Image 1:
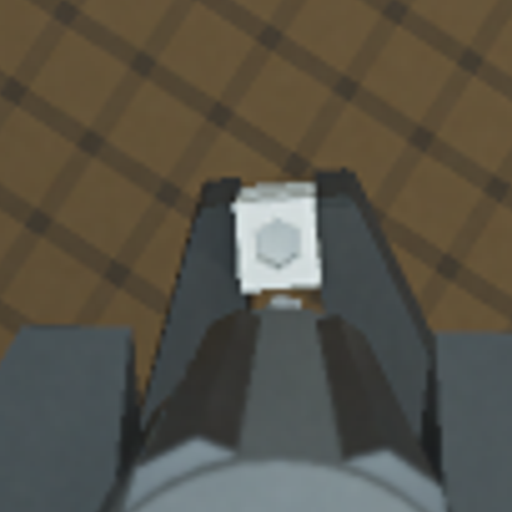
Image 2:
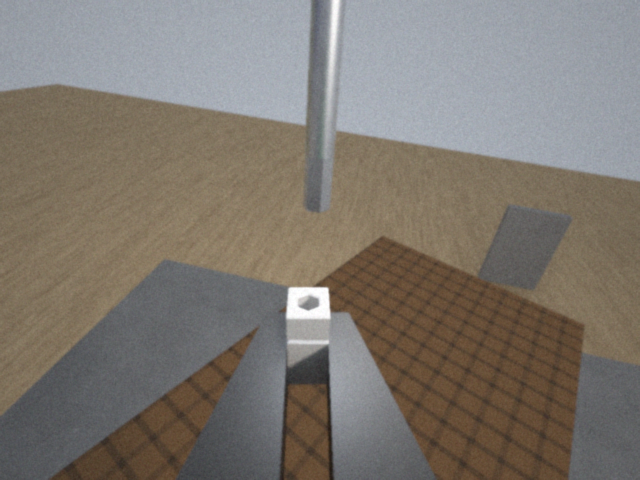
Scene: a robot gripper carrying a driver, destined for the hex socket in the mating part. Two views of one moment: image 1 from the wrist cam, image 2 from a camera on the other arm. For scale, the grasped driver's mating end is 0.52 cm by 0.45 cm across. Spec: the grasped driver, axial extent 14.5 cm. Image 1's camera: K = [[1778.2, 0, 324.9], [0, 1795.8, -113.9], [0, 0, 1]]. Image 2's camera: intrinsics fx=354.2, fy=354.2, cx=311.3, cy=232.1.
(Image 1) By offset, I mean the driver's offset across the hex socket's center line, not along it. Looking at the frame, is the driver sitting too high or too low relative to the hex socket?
Too low
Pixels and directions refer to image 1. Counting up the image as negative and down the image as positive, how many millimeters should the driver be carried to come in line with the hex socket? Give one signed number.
-5 mm
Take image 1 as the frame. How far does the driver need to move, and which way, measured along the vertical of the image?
5 mm toward the top
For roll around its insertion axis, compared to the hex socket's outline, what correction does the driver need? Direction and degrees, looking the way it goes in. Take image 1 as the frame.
Clockwise 14°
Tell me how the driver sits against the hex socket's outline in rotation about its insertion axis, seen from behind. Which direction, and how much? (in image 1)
Counterclockwise, 14 degrees
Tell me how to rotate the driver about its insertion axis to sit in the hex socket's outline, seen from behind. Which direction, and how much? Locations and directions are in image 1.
Clockwise, 14 degrees
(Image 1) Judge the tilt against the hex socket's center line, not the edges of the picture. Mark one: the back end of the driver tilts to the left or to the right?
right
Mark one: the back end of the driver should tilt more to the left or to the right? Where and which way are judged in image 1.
left
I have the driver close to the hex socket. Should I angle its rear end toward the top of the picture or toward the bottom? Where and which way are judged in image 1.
Bottom
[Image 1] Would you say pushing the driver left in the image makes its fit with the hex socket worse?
No
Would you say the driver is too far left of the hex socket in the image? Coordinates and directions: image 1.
No
